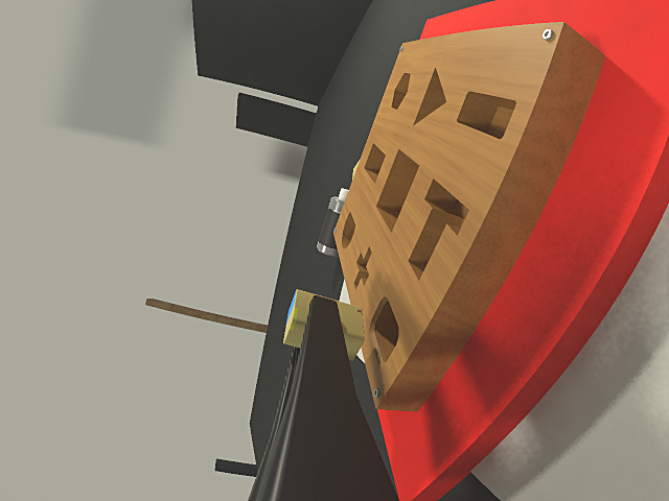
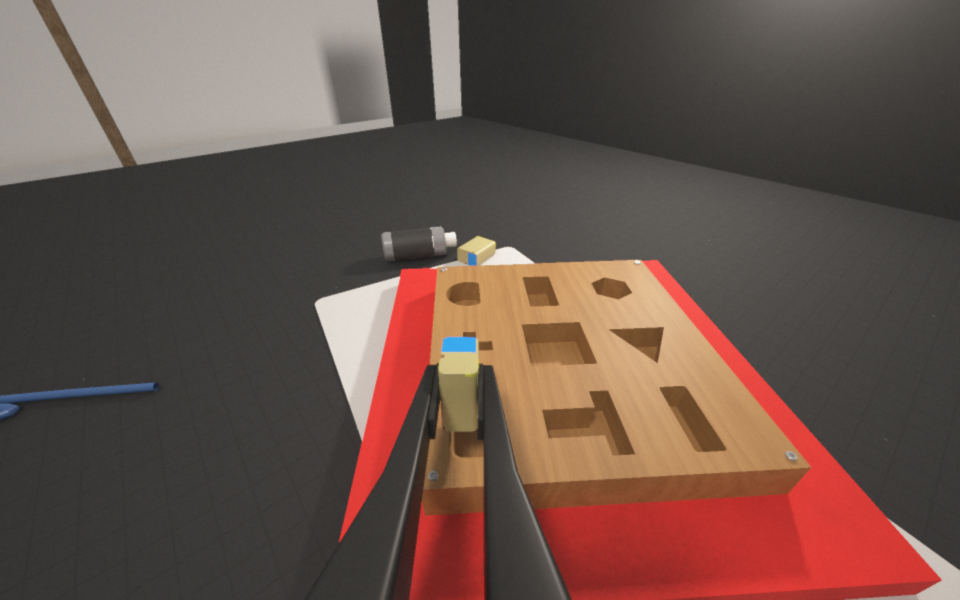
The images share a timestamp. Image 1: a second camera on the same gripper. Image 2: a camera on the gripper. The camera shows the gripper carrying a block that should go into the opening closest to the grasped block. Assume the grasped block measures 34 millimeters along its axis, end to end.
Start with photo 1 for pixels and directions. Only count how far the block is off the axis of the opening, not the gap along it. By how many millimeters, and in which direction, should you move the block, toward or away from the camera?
4.9 mm toward the camera
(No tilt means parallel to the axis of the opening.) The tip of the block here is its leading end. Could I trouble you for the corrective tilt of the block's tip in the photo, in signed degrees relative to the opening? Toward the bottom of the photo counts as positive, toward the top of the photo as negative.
-4°
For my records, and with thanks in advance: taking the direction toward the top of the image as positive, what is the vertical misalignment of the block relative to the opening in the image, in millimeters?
-3.5 mm
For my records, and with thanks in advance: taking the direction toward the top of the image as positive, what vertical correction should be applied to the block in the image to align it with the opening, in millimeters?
+3.5 mm
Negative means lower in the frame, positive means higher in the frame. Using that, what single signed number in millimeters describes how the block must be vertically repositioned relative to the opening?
+3.5 mm
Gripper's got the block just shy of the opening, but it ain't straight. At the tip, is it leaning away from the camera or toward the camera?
Toward
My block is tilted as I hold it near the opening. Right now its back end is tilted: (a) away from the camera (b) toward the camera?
a
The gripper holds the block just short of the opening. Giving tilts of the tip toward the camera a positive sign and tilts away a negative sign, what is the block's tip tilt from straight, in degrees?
+4°
